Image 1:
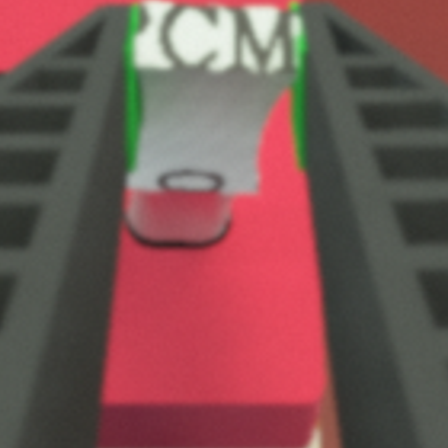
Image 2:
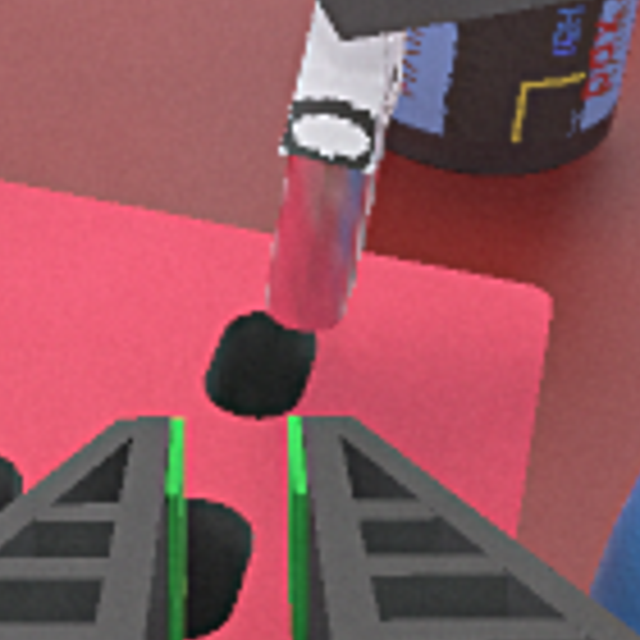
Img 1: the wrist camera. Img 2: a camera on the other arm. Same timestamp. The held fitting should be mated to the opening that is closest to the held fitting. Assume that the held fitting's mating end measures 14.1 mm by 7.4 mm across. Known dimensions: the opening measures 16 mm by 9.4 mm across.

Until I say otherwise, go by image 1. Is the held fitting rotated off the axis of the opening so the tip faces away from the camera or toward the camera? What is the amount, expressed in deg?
Away, 3.2°

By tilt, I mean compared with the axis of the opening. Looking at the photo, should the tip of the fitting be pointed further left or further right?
It should be pointed further right.

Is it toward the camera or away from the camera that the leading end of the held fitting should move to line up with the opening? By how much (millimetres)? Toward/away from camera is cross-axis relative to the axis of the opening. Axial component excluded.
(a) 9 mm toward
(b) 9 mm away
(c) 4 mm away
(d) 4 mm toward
c

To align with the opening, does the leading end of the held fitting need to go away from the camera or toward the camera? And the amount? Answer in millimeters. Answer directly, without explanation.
Away, 4 mm
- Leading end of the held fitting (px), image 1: [177, 215]
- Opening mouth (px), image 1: [178, 218]
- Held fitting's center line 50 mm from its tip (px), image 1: [218, 37]
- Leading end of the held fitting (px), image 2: [310, 292]
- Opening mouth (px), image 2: [261, 363]
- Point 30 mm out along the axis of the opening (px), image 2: [288, 91]
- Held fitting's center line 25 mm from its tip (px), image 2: [356, 44]
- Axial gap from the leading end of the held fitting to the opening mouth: 9 mm
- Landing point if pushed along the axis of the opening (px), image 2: [301, 370]
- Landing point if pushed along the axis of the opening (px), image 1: [179, 243]

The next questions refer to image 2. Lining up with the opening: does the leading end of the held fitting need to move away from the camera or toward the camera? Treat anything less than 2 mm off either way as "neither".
neither
